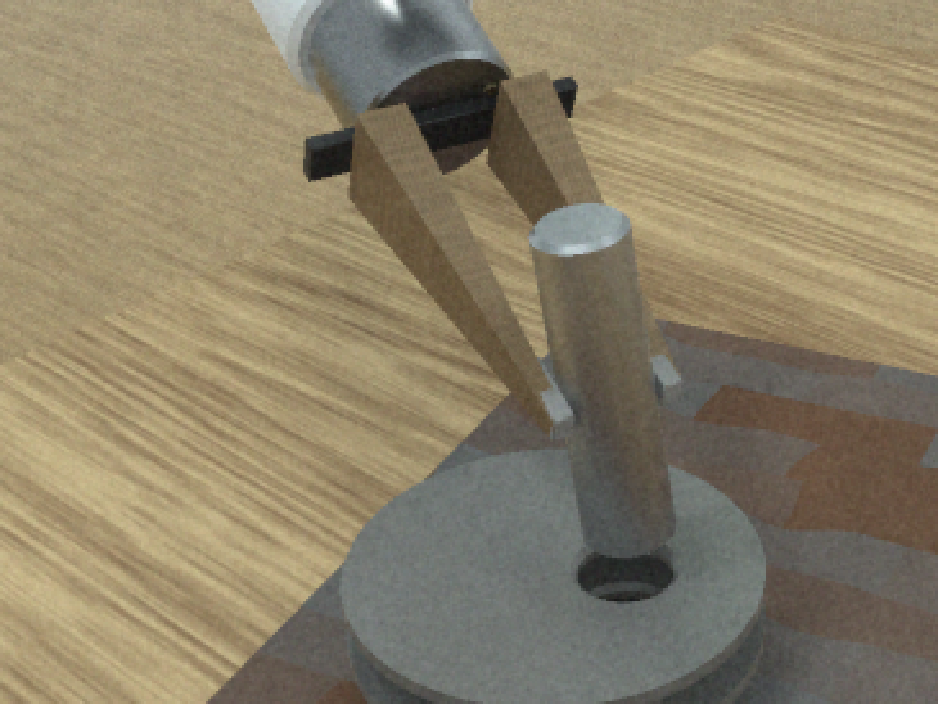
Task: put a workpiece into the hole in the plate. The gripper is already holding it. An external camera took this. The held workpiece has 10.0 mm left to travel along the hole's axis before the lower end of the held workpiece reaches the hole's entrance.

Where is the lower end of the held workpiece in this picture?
(630, 533)
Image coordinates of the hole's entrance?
(625, 567)
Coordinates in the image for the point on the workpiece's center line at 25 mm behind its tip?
(618, 465)
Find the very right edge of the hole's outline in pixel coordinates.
(673, 566)
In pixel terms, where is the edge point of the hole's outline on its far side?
(624, 538)
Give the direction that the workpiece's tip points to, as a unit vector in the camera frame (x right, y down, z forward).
[0.15, 0.88, 0.44]
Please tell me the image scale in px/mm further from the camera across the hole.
2.0
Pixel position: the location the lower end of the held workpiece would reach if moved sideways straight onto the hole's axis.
(624, 540)
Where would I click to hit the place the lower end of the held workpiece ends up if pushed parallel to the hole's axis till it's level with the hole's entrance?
(631, 560)
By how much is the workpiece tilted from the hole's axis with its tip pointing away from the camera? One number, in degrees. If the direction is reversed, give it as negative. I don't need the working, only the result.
+1.0
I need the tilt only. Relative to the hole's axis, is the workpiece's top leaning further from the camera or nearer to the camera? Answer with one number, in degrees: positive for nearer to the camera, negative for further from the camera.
+1.0
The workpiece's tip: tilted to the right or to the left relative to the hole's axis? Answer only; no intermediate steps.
right
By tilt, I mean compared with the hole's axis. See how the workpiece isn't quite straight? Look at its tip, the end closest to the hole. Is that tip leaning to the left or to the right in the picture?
Right
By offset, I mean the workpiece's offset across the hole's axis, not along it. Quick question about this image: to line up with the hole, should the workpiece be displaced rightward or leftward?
It should be displaced leftward.
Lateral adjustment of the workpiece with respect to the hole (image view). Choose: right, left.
Left
